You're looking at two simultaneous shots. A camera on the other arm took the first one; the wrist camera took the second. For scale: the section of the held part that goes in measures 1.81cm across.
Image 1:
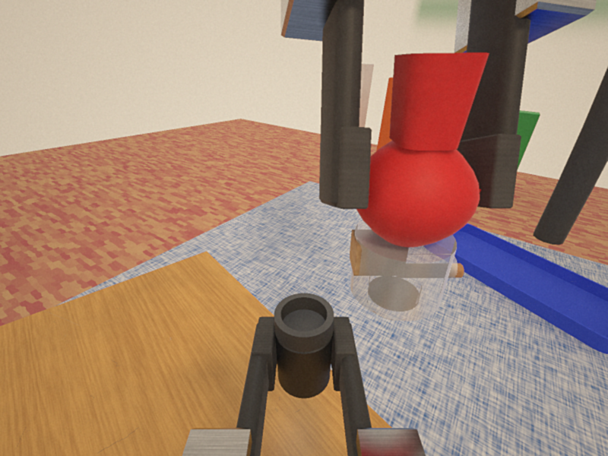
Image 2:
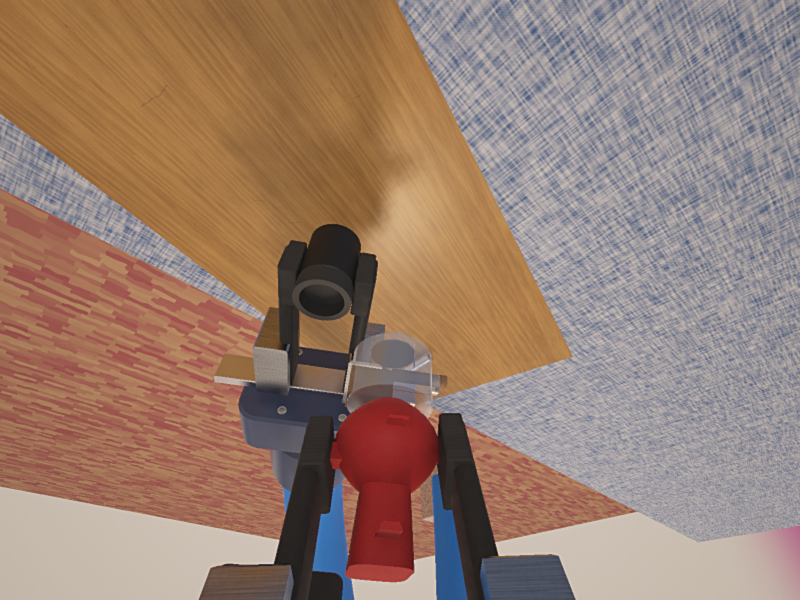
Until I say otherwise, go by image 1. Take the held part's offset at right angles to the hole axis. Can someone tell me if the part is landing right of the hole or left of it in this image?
It's landing right of it.
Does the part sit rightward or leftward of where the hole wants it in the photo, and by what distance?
Rightward, 33.2 mm
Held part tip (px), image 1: (391, 303)
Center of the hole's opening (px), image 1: (303, 313)
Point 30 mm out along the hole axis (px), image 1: (303, 252)
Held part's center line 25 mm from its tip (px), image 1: (401, 246)
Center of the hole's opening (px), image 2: (321, 301)
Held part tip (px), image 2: (393, 344)
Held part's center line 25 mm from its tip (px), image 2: (390, 396)
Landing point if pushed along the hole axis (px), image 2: (395, 323)
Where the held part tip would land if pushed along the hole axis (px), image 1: (386, 325)
